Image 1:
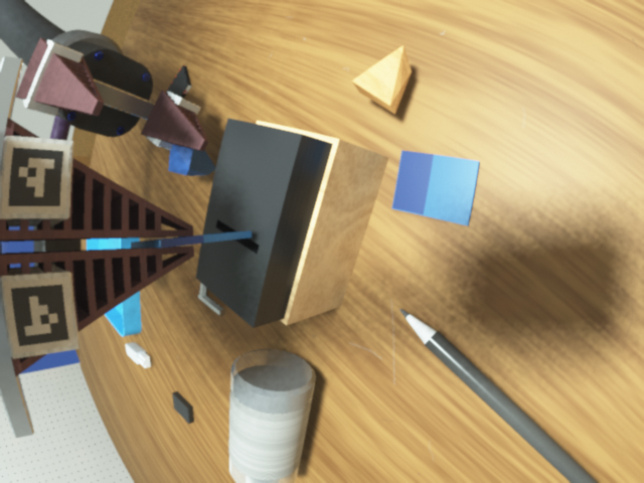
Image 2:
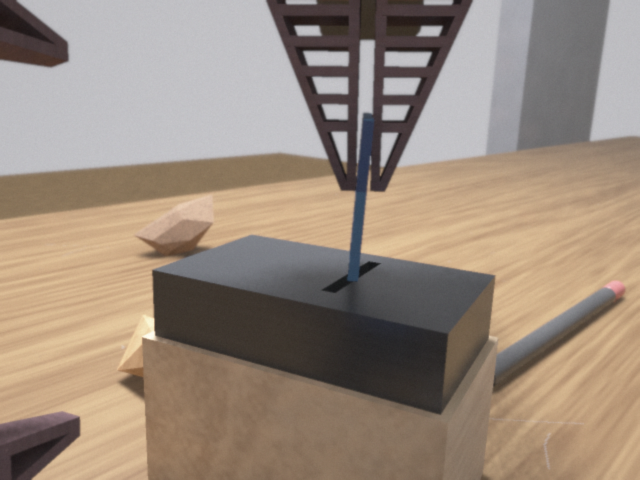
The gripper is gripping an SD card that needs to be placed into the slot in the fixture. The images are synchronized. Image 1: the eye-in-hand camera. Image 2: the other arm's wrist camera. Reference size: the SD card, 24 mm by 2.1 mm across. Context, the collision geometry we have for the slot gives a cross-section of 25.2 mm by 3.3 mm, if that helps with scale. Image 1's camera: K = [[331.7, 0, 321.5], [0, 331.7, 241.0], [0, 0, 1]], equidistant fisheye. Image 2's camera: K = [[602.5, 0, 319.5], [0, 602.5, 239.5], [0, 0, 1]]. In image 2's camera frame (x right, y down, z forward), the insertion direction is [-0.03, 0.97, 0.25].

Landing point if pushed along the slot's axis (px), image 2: (352, 275)
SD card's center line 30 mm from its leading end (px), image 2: (367, 125)
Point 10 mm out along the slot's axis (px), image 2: (355, 231)
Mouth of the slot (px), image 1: (235, 235)
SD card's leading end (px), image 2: (353, 264)
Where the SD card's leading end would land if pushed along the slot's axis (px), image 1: (235, 235)
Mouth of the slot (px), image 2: (353, 275)
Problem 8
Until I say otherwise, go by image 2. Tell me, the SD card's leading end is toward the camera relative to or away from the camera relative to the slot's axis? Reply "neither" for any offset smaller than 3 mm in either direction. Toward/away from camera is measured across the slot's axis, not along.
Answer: neither
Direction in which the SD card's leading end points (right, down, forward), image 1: [0.61, -0.09, 0.79]
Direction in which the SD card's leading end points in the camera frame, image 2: [-0.08, 0.96, 0.26]
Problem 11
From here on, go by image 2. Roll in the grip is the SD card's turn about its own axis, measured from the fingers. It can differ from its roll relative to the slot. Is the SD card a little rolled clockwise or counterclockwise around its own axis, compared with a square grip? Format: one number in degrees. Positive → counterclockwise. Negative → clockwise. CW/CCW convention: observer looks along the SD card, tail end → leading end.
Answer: +1
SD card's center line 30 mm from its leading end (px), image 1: (149, 244)
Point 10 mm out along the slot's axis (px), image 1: (212, 236)
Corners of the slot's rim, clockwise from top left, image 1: (217, 219), (259, 245), (257, 254), (215, 227)
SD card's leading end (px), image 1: (229, 235)
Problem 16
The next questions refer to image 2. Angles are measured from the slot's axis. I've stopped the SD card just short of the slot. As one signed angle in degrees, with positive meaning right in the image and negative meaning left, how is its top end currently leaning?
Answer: 3°
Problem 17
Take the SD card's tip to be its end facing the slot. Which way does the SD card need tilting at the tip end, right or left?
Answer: Right
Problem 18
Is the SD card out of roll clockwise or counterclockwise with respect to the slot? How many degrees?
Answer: Counterclockwise, 24°
